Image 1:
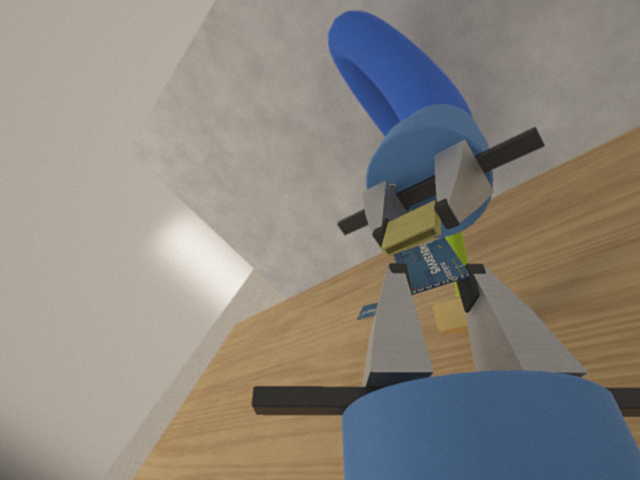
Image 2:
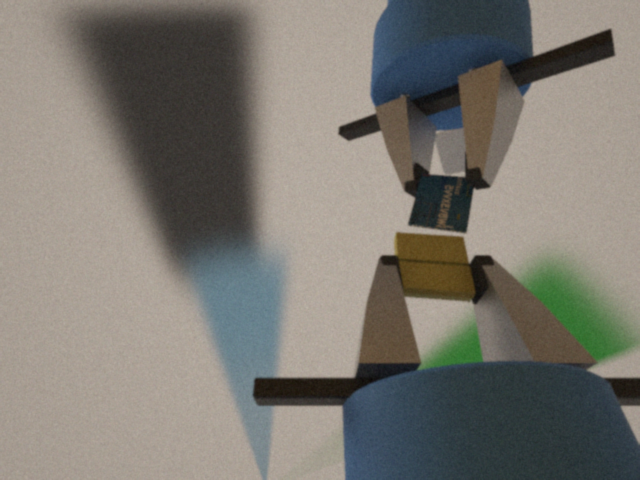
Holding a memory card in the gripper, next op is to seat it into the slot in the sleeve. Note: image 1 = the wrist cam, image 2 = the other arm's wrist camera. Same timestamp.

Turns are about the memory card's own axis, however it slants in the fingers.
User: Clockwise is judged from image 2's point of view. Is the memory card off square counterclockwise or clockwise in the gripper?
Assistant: Clockwise
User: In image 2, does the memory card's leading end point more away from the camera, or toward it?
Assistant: Toward
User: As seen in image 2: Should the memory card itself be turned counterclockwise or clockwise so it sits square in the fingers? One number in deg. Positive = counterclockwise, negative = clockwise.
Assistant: 23
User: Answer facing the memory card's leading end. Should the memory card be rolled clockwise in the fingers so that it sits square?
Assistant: No
